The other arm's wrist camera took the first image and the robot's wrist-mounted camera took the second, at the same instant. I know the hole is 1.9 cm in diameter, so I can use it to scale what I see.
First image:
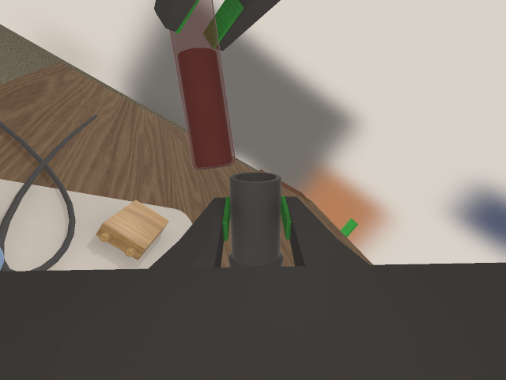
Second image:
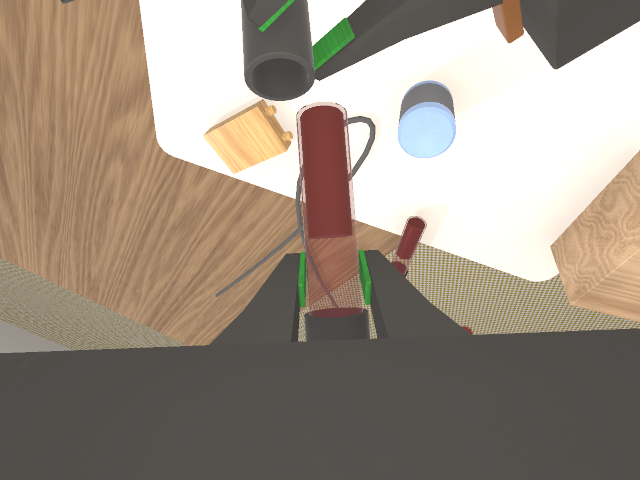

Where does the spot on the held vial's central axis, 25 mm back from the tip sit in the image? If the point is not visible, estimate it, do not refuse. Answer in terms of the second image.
(326, 180)
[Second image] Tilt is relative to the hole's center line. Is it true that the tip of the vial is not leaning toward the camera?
No
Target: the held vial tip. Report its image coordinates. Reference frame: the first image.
(214, 167)
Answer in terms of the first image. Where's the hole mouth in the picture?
(255, 176)
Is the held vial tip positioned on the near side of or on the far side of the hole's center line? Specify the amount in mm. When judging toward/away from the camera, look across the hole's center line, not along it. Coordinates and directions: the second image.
Far side, 12 mm
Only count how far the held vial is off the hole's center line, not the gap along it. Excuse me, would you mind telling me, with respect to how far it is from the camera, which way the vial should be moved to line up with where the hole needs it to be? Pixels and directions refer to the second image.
Nearer the camera
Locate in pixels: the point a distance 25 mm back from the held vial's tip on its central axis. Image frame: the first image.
(205, 106)
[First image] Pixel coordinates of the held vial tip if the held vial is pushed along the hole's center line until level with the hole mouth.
(215, 179)
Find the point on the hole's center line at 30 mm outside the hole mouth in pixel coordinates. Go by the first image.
(254, 106)
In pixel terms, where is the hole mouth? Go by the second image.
(280, 79)
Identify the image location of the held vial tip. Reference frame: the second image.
(321, 112)
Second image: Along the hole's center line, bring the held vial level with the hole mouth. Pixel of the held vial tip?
(320, 99)
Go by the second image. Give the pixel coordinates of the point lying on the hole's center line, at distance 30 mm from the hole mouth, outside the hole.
(286, 164)
